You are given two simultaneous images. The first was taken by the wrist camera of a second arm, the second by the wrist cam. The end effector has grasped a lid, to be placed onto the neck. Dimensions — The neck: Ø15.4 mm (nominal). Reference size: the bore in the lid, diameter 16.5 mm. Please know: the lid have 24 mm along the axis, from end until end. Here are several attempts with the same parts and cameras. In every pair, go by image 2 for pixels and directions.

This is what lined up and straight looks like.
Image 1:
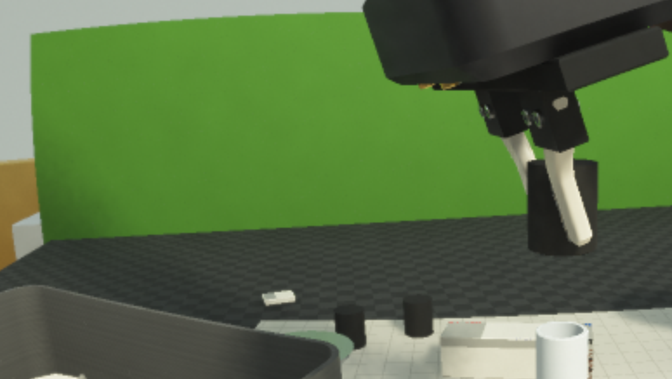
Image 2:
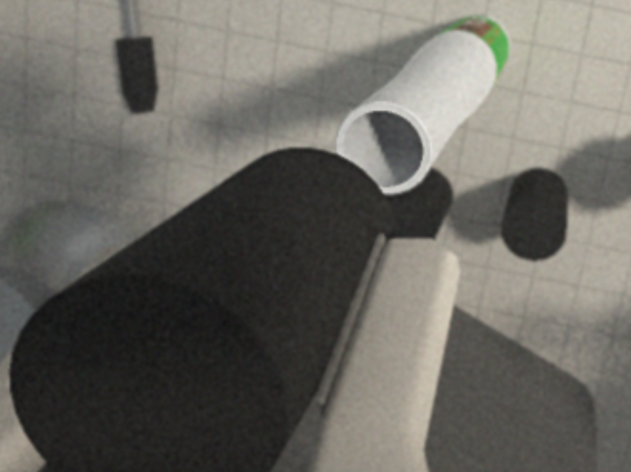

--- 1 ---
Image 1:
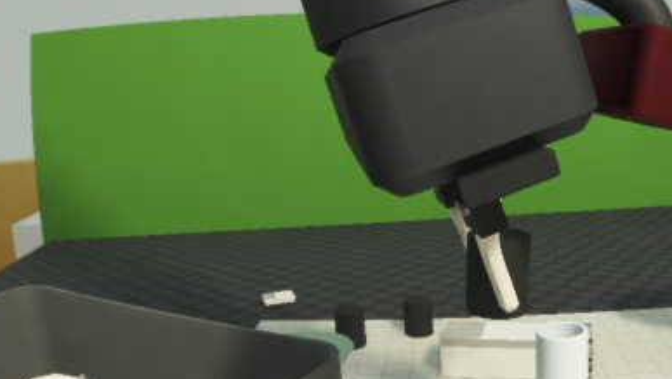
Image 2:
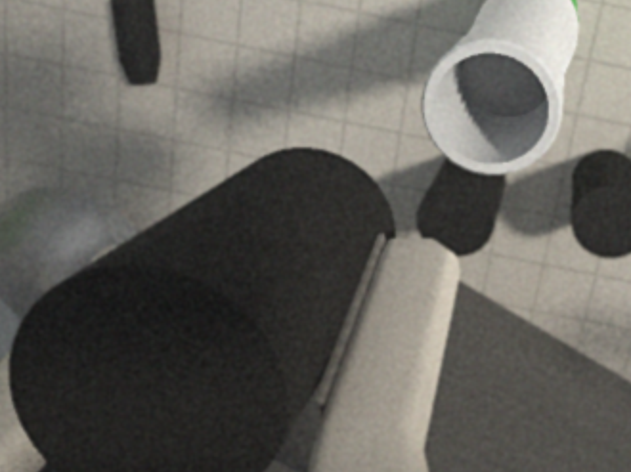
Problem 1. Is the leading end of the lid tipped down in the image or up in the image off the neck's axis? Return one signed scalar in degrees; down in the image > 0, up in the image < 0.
3
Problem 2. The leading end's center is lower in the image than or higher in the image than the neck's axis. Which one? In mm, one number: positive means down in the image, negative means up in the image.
14
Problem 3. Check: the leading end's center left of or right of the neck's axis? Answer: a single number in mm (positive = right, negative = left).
-21
